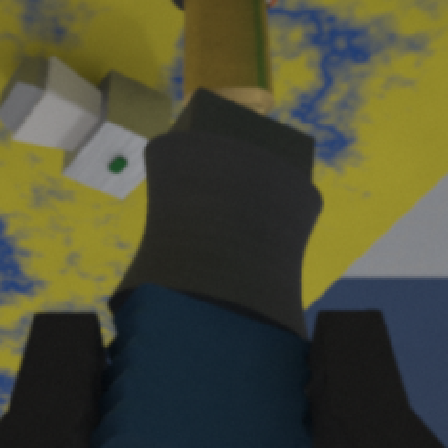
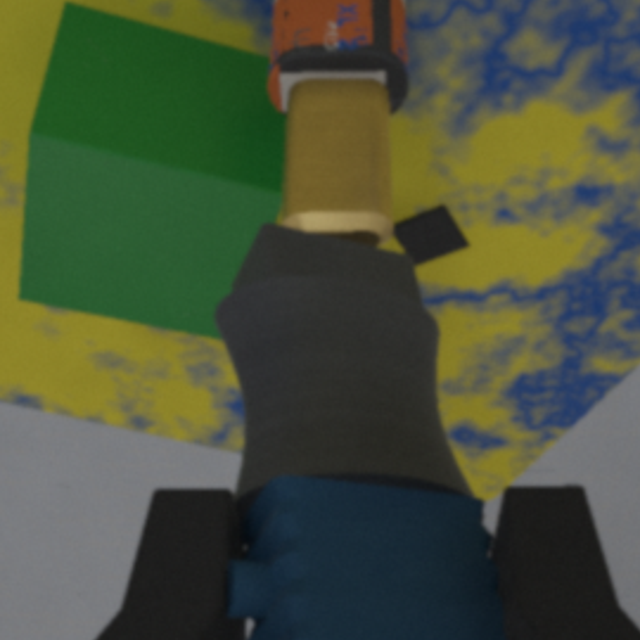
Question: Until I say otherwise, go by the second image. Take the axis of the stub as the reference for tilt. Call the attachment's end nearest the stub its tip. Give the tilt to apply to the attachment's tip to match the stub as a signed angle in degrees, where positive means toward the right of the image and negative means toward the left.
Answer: +8°
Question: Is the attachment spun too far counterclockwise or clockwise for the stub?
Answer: Clockwise
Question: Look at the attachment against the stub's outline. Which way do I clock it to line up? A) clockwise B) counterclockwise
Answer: B
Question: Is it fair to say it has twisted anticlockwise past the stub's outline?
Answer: No
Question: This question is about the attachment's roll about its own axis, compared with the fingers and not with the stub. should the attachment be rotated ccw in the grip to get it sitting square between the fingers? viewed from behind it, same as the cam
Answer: yes
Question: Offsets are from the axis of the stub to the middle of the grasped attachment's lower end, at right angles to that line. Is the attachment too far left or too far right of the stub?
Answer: left
